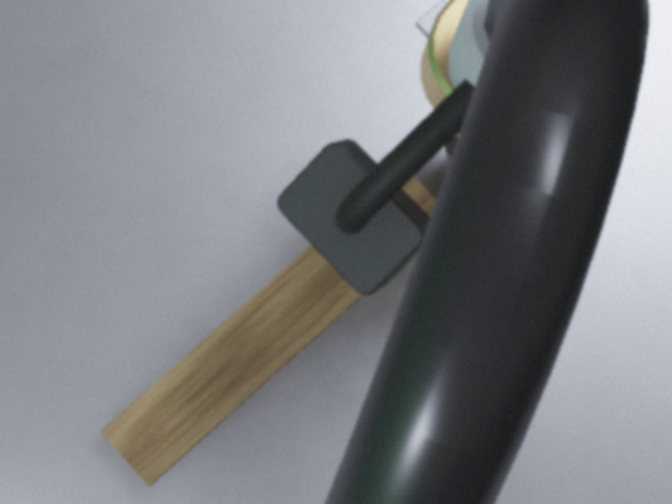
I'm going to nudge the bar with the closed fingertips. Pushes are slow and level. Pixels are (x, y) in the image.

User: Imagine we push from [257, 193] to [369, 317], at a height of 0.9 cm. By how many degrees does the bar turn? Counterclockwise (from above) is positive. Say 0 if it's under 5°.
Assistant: -29
